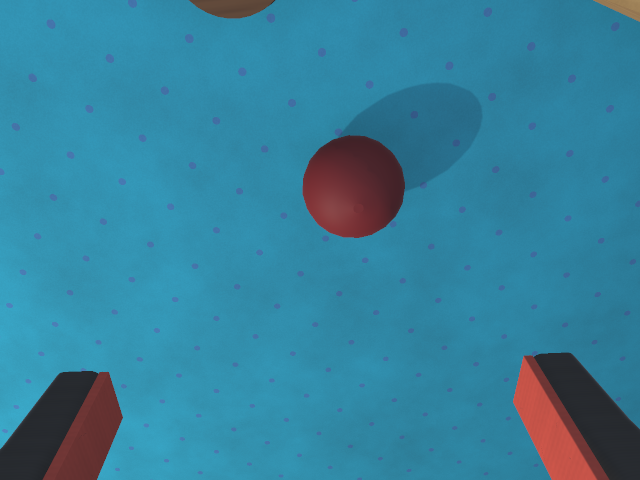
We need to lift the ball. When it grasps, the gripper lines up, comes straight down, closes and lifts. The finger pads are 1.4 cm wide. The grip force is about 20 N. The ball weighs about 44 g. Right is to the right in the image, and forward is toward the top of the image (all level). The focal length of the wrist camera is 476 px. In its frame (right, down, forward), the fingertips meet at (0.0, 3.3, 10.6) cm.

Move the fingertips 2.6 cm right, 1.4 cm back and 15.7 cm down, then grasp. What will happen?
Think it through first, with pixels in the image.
Open fingertips: (276, 187) and (444, 182)
Their height above the table: 1.9 cm
Way in: clear.
The fingers overlap it by 3.3 cm from their tips.
Width at the pads: 5.1 cm
Once gripped, the pads press on it head-on.
Weight: about 44 g
Center of mass: (353, 187), 0.2 cm horizontally from the middle of where it's gripped
The pads can hold that.
Answer: It's held firmly, and lifts cleanly.

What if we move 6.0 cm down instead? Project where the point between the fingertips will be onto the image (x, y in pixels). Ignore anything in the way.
(313, 252)
